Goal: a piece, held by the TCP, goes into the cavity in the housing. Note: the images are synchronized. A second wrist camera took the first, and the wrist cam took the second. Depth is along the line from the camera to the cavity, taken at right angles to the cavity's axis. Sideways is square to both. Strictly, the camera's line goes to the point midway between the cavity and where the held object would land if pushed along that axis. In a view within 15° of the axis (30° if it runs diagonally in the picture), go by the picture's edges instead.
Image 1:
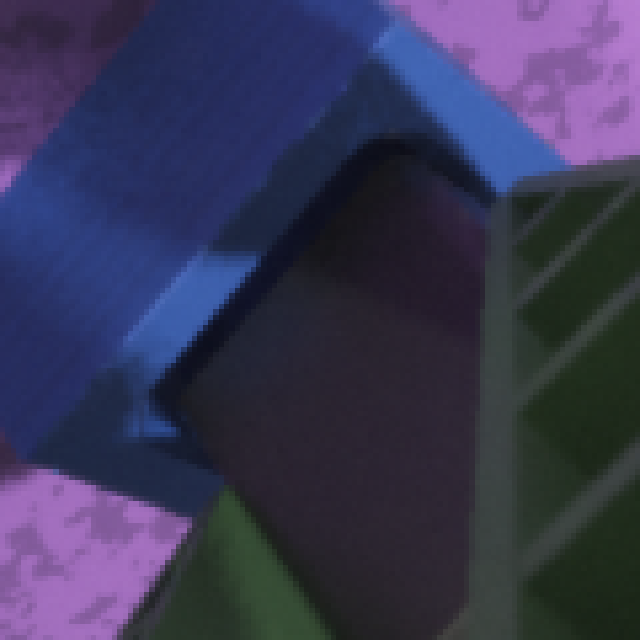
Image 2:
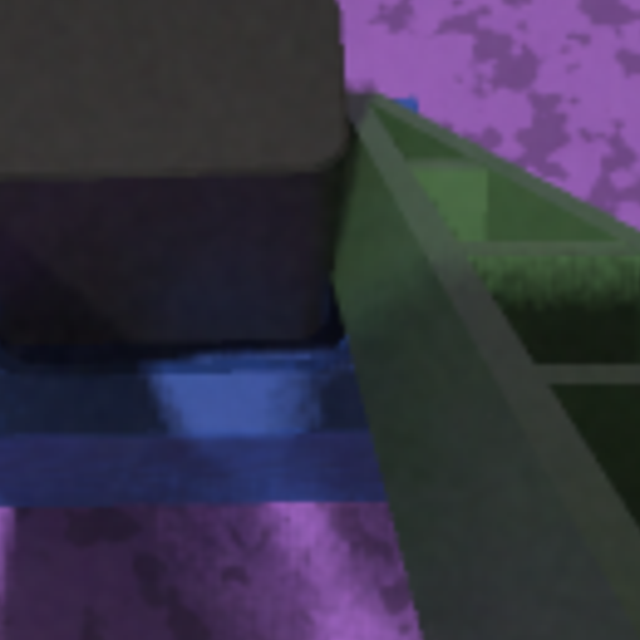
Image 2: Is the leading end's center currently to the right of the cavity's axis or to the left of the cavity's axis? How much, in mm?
1 mm left
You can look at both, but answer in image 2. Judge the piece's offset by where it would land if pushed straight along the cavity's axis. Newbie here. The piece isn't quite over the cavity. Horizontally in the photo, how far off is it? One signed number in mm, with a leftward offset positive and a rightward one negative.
+1 mm
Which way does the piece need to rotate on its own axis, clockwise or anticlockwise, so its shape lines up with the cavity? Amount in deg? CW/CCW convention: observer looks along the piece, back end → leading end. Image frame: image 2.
0.0°
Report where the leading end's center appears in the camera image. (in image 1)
(331, 308)
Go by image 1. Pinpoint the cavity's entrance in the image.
(324, 315)
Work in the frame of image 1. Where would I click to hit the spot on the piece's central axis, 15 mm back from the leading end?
(413, 405)
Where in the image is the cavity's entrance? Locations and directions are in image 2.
(170, 261)
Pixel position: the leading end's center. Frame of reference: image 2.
(159, 261)
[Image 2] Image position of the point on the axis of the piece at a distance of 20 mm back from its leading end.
(148, 176)
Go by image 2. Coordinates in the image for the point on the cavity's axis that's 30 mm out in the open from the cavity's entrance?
(153, 127)
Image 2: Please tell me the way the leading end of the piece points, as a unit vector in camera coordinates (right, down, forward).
[0.06, 0.44, 0.90]
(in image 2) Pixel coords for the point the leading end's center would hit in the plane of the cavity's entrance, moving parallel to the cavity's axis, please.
(159, 261)
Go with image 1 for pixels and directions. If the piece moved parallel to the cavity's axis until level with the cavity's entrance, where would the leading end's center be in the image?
(330, 307)
